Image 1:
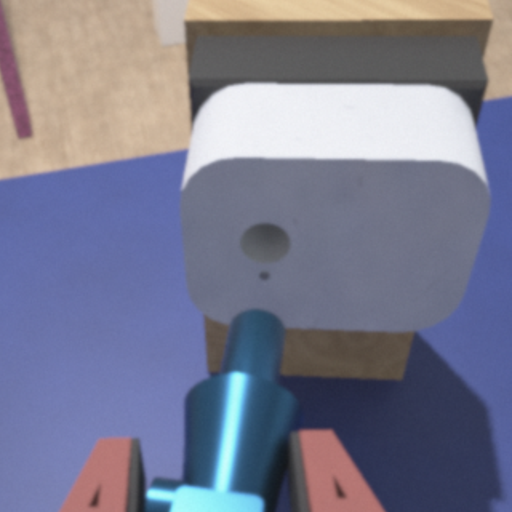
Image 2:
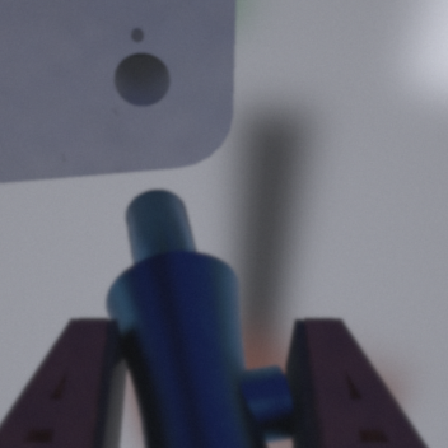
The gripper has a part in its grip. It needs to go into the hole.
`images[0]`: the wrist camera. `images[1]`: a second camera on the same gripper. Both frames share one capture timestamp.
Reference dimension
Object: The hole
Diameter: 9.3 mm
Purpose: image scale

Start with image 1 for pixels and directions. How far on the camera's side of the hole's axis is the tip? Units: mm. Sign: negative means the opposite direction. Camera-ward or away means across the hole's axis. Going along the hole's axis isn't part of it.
5
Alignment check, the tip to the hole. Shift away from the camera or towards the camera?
Away
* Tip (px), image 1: (257, 328)
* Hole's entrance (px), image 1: (265, 243)
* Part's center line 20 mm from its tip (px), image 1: (240, 430)
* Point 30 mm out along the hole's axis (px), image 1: (256, 366)
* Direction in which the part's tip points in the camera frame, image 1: [0.16, -0.78, 0.60]
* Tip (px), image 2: (155, 212)
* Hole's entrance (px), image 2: (142, 80)
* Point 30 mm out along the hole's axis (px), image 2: (154, 199)
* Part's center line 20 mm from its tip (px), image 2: (177, 318)
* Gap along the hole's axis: 27 mm
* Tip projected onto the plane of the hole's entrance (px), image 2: (145, 109)
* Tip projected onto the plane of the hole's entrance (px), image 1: (265, 220)
